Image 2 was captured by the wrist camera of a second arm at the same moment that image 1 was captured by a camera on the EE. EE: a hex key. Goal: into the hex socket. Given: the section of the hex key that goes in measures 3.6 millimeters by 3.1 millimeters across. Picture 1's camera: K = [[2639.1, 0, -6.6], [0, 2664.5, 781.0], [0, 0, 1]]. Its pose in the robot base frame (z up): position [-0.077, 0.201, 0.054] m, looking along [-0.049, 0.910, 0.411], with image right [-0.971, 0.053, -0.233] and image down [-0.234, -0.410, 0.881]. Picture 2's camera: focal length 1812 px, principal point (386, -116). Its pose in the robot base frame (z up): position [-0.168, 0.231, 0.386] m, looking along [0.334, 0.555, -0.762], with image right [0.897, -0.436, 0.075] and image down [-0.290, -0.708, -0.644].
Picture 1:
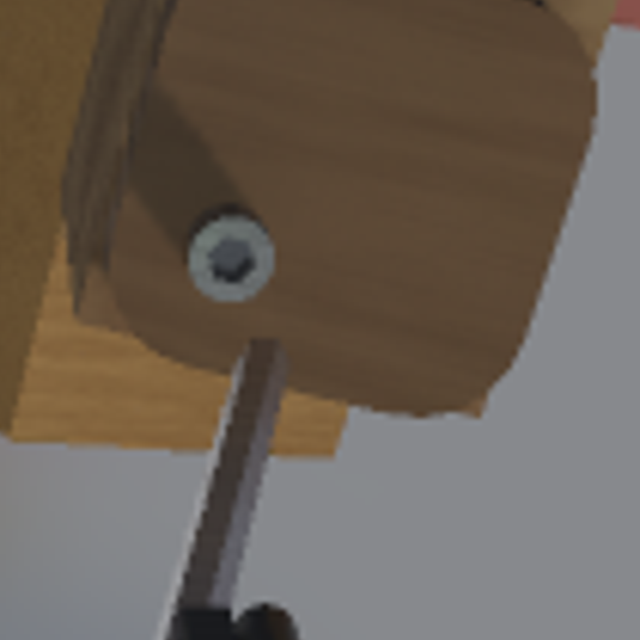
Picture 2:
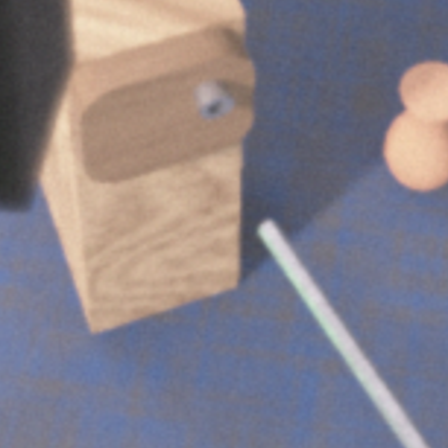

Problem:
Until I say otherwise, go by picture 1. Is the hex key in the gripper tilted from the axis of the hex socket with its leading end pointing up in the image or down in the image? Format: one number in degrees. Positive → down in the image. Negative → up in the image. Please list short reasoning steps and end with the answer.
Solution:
Leading end at (264, 359)
30 mm back along its center line: (219, 525)
If it were straight, that would be at (315, 505)
The difference has a component of 23.0 px down in the image
At about 16.55 px/mm, that's 23.0 / 16.55 = 1.4 mm
Its tail end leans asin(1.4 / 30) = 3° that way, so its leading end points up in the image
Answer: -3
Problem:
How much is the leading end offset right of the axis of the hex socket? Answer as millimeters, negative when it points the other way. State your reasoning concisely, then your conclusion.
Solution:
Leading end at (264, 359), hex socket at (231, 260)
Gap along the axis ≈ 26.7 mm
Pushed straight in, it lands at (231, 261)
Its miss has a component of 0.2 px left
Scale that way ≈ 12.96 px/mm
Offset = 0.2 / 12.96 = 0.0 mm
Answer: 0.0
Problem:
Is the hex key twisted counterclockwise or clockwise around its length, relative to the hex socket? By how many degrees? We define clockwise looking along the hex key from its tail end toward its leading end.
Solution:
Hard to tell from this view: somewhere between 5 degrees counterclockwise and 36 degrees counterclockwise. I'd look again from closer, or from another side.
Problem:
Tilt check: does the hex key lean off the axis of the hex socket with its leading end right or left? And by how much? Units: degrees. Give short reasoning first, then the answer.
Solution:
Leading end at (264, 359)
30 mm back along its center line: (219, 525)
If it were straight, that would be at (315, 505)
The difference has a component of 93.7 px left
At about 17.26 px/mm, that's 93.7 / 17.26 = 5.4 mm
Its tail end leans asin(5.4 / 30) = 10° that way, so its leading end points right
Answer: right, 10 degrees
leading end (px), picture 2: (266, 225)
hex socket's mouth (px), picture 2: (217, 108)
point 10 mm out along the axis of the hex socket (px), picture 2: (235, 151)
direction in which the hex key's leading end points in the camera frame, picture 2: [-0.53, -0.61, 0.58]
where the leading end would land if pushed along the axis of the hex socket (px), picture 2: (217, 107)
